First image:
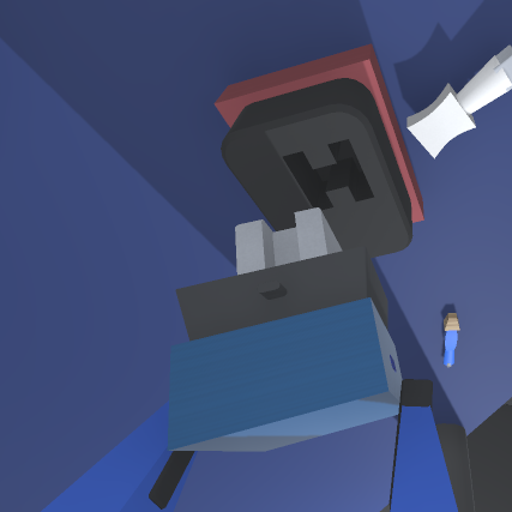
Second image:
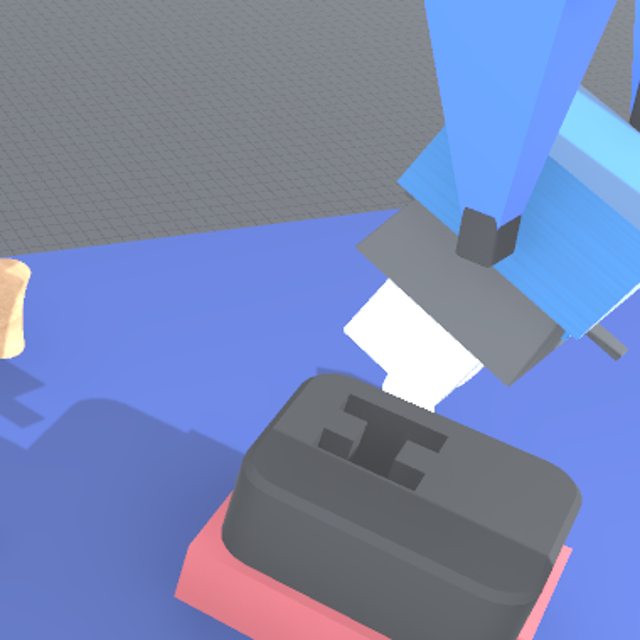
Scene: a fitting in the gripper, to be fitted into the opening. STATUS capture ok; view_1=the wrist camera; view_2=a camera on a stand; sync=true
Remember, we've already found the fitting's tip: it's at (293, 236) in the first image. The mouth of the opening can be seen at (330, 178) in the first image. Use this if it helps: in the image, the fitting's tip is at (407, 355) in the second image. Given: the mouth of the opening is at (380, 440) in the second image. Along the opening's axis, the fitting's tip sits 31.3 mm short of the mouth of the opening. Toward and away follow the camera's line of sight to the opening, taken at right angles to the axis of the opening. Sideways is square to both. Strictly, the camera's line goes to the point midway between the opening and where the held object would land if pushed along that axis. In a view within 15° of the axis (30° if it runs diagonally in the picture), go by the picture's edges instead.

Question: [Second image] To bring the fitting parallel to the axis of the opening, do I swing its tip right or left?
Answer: Right

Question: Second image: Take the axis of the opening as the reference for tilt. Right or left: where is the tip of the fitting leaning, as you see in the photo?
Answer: left

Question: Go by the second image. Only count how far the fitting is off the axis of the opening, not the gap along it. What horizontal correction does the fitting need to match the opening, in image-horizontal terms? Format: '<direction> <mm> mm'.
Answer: right 1 mm

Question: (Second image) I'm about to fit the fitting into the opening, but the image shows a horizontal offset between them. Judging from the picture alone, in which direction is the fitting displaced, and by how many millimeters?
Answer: Left, 1 mm.

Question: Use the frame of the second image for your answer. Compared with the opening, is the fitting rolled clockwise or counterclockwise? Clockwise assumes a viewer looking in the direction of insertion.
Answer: Clockwise

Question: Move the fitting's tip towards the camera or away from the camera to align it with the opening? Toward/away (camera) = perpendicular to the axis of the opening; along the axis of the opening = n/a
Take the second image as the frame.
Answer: Away

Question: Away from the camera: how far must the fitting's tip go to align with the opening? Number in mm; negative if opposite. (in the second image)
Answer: 9
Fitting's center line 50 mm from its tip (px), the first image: (311, 387)
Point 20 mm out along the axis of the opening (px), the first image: (324, 209)
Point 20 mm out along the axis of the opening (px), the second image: (405, 376)
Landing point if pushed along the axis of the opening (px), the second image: (366, 459)
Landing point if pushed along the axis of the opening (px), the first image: (308, 183)

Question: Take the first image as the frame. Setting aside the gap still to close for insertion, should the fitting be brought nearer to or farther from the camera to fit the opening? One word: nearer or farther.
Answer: nearer

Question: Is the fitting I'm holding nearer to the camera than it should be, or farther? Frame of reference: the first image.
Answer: It's farther than it should be.

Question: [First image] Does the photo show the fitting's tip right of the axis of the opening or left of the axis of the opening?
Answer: Left
